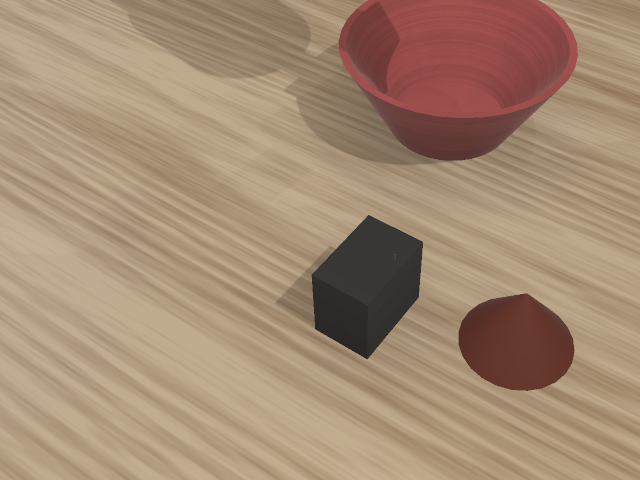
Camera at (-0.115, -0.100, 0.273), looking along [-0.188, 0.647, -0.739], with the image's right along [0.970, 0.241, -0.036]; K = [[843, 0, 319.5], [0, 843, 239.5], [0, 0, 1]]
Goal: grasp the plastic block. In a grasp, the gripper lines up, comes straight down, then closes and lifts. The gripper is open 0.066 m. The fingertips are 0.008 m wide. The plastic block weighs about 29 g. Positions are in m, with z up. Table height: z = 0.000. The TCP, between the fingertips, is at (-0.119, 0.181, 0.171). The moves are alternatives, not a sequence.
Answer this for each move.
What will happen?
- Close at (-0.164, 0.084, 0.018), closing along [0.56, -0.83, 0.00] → It slips out as the fingers close.
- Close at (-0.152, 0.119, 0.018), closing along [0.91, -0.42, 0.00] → It's held firmly, and lifts cleanly.
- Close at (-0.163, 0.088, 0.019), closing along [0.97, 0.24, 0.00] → It slips out as the fingers close.
